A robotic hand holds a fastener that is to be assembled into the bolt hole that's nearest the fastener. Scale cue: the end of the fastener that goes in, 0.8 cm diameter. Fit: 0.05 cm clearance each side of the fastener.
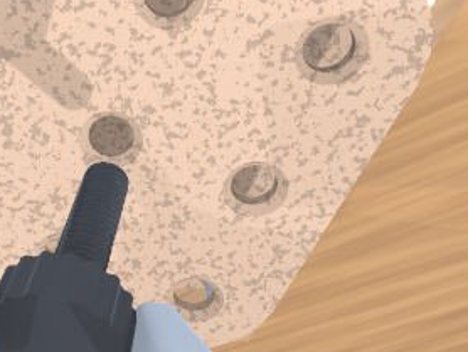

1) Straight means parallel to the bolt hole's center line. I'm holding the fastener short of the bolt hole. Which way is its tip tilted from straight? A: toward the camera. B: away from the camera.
A
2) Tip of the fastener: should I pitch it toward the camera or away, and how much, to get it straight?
Away, 6.1°
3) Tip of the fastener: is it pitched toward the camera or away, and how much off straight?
Toward, 6.1°
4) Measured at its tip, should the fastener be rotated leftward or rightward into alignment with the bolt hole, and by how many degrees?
Leftward, 6.5°
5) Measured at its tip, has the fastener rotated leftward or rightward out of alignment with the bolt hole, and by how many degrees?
Rightward, 6.5°
